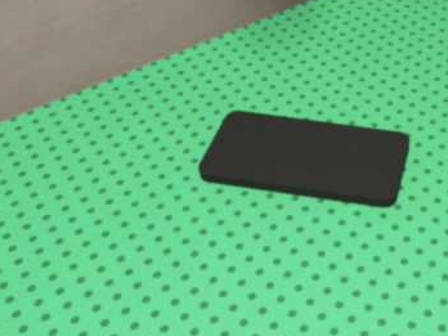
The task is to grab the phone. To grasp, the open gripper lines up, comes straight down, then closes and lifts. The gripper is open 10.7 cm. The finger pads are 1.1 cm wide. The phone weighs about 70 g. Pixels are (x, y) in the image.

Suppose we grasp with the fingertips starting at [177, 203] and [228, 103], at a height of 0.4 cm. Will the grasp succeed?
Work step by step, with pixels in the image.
Way in: clear.
The fingers overlap it by 0.5 cm from their tips.
They only catch its edge, so the first finger pushes it aside.
Answer: No.
